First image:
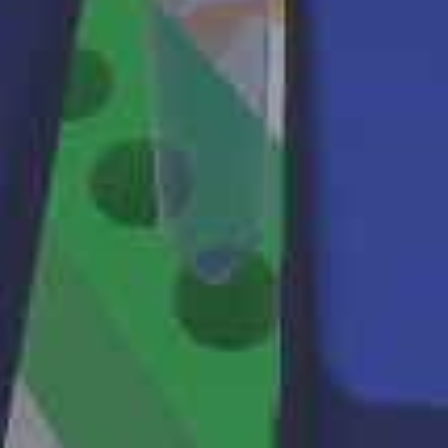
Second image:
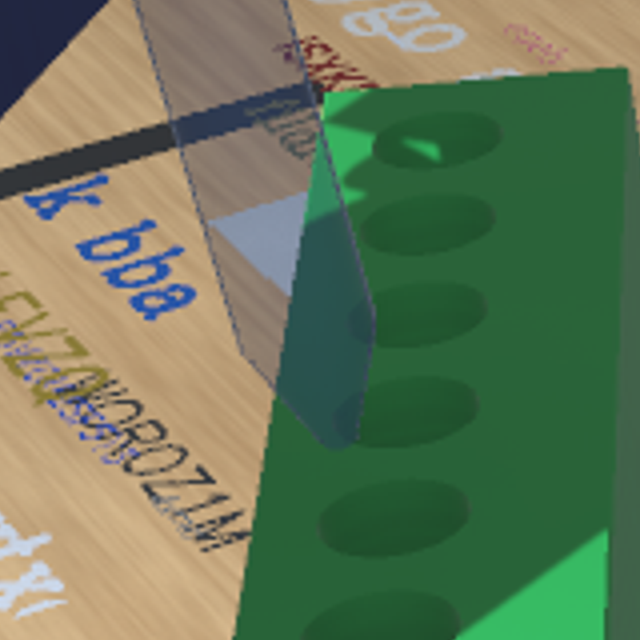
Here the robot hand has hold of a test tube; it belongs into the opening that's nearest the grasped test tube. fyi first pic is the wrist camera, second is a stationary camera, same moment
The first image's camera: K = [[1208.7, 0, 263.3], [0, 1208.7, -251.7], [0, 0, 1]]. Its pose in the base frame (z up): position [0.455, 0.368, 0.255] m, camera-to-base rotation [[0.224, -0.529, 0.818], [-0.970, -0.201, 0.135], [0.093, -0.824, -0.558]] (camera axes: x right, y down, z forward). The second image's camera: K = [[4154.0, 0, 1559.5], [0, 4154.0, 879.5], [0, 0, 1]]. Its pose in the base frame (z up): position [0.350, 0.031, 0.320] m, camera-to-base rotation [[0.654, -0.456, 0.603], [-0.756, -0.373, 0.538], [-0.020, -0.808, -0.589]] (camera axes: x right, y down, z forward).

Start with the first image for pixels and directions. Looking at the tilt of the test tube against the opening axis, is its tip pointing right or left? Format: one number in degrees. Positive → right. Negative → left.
5
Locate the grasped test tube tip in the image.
[215, 272]
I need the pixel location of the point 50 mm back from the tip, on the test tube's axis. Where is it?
[207, 16]
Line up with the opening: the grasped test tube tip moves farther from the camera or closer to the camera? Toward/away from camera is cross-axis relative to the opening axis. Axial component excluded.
farther
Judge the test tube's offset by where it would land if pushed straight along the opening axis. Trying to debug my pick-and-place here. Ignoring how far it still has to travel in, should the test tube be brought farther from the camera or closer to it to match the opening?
Farther
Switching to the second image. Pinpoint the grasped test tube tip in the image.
[340, 442]
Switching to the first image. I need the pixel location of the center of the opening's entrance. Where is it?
[228, 296]
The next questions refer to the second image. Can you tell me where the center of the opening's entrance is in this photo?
[393, 517]
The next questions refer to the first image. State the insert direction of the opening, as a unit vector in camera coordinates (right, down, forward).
[-0.09, 0.82, 0.56]
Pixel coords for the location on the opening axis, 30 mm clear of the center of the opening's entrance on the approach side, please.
[245, 164]
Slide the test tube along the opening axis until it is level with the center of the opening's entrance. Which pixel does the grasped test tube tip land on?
[210, 313]
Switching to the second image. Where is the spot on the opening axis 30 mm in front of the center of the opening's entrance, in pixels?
[340, 267]
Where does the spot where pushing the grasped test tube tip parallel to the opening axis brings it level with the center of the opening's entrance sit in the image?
[358, 525]
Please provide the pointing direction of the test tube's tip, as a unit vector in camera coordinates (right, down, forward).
[0.10, 0.83, 0.55]
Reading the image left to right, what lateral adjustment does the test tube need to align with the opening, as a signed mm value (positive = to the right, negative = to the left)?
+3.8 mm
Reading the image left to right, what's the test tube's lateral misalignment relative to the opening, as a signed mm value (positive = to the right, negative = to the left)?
-3.8 mm
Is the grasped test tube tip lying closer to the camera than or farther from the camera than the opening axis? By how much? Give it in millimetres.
closer, 0.2 mm
